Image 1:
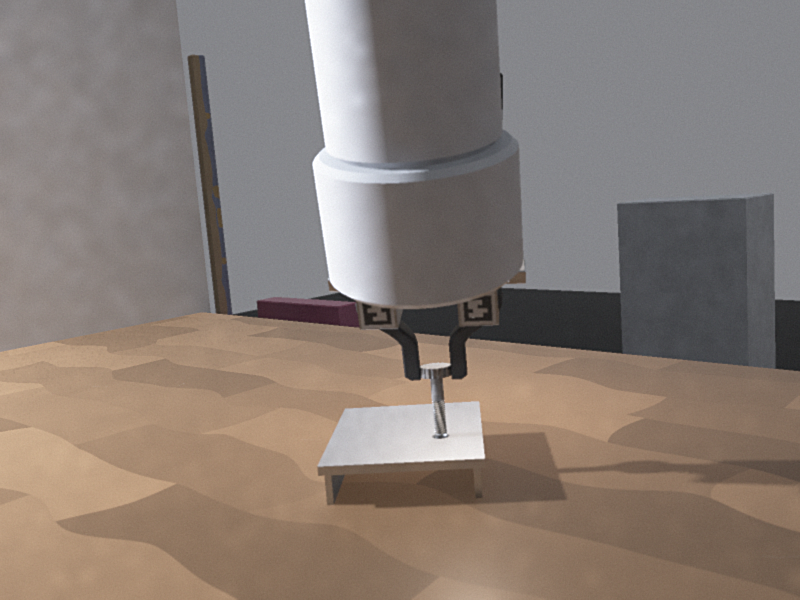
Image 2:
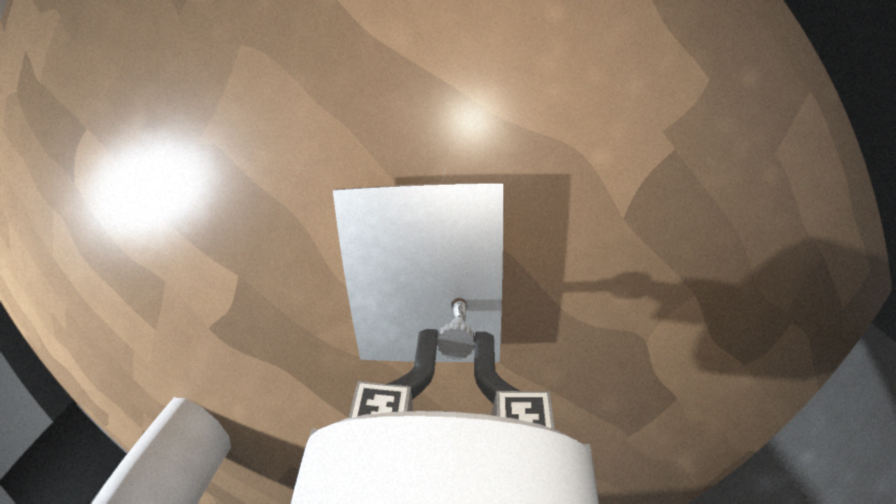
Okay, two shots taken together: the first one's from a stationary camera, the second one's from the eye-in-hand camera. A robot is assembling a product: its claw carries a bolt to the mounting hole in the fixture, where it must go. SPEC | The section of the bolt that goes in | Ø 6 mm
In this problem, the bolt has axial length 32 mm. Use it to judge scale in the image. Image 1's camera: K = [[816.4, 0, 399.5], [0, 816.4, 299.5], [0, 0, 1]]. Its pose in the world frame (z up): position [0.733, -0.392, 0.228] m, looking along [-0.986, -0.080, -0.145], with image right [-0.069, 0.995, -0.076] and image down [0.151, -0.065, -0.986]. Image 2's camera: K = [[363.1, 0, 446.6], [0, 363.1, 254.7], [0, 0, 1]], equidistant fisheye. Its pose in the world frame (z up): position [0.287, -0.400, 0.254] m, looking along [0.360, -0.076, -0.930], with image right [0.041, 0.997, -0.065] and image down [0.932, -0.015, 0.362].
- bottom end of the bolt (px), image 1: (441, 433)
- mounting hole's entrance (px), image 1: (440, 436)
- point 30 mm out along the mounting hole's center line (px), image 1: (436, 372)
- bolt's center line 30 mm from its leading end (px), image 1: (435, 369)
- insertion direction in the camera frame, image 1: [0.08, 0.99, 0.15]
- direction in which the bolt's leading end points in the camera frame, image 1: [0.09, 0.99, 0.10]
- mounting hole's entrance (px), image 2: (459, 305)
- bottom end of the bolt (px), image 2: (459, 306)
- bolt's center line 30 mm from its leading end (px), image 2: (455, 341)
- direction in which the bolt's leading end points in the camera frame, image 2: [0.08, -0.32, 0.94]
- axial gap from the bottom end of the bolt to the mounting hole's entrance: 1.2 mm
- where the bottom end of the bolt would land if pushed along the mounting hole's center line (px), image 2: (459, 305)
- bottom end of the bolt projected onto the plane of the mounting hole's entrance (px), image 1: (441, 435)
